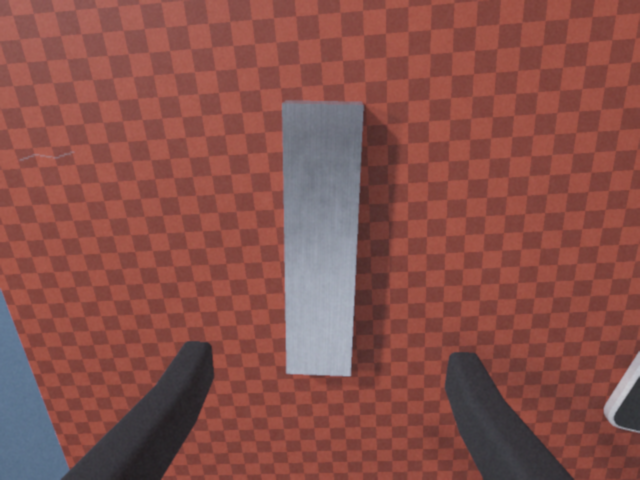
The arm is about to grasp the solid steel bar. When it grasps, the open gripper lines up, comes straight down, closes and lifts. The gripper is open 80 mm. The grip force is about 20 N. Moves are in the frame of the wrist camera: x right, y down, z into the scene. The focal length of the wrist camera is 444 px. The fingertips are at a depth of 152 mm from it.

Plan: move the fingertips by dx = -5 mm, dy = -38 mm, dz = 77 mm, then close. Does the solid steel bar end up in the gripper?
Yes.

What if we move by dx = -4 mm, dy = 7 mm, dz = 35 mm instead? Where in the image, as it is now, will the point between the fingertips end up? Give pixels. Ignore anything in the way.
[316, 360]

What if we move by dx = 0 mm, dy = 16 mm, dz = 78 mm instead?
[325, 354]
